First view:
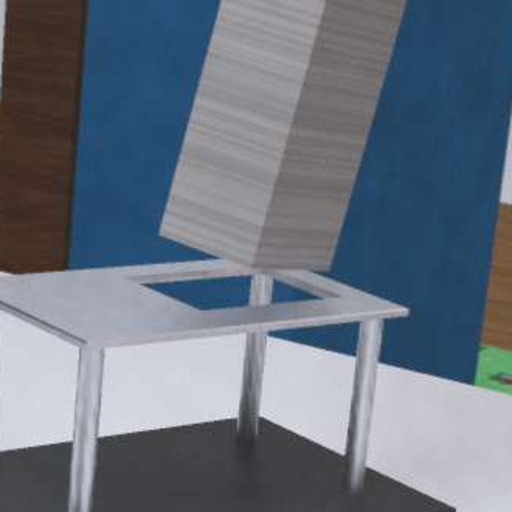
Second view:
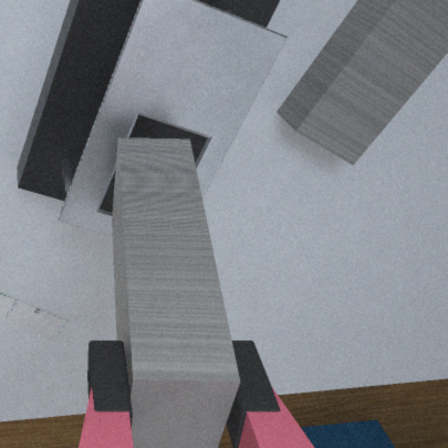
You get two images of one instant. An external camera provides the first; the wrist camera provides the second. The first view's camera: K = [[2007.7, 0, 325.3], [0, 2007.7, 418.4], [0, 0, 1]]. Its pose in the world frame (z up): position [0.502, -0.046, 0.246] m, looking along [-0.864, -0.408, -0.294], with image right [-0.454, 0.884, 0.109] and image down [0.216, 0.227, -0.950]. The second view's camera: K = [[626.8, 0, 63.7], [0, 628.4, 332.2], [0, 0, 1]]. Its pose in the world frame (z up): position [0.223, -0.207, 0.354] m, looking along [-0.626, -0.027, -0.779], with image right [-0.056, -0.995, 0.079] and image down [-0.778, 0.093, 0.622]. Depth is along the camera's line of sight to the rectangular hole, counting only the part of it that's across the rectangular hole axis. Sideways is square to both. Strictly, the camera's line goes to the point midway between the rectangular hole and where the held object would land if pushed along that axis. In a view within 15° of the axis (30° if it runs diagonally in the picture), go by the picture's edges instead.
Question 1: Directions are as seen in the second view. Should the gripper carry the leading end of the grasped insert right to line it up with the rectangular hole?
yes

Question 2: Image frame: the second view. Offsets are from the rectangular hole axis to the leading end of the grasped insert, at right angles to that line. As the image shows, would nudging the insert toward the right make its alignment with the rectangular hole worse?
No

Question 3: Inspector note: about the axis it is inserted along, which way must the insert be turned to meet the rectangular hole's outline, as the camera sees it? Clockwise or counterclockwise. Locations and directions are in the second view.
clockwise

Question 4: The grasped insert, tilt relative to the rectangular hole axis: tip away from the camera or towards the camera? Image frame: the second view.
towards

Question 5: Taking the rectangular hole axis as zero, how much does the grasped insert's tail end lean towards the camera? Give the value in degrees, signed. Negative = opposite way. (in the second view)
-5

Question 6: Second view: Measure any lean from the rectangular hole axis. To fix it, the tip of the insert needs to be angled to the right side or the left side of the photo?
It needs to be angled to the left side.

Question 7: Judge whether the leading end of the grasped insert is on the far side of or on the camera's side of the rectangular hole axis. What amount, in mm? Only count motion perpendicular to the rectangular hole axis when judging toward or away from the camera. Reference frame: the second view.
2.6 mm to the camera's side

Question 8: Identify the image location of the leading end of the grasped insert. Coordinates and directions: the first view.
(245,253)

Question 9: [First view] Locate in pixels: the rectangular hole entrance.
(233,286)

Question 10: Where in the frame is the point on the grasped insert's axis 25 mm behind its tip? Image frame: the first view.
(276,142)

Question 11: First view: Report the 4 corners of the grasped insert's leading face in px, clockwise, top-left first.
(158,234), (241,238), (329,270), (251,269)

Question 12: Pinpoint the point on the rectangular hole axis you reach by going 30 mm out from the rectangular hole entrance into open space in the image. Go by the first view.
(247,152)

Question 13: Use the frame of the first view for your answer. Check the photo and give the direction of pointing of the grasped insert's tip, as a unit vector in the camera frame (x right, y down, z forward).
[-0.27, 0.94, 0.21]

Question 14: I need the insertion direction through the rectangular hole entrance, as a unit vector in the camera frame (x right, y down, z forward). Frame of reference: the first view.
[-0.11, 0.95, 0.29]

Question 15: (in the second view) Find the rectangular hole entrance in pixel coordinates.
(152,175)

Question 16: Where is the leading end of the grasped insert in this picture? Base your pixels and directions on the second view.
(148,182)

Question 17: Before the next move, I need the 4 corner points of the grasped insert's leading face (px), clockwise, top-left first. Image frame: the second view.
(118,137), (189,139), (175,222), (111,220)

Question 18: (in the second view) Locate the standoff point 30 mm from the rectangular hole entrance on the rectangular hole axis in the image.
(169,214)

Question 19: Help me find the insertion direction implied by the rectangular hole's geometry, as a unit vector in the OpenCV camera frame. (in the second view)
[-0.08, -0.62, 0.78]

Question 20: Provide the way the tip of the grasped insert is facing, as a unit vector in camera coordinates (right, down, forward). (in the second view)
[0.03, -0.74, 0.68]

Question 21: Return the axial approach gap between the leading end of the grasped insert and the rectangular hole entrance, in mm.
8.5

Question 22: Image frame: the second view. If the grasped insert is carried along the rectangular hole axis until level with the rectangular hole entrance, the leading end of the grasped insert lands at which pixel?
(144,172)

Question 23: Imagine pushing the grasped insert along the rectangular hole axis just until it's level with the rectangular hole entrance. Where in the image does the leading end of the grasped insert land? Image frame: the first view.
(242,290)

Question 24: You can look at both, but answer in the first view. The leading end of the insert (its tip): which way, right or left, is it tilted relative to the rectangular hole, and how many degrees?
Left, 10°

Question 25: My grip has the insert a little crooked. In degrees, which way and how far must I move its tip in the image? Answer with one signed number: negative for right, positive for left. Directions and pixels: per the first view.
-10°
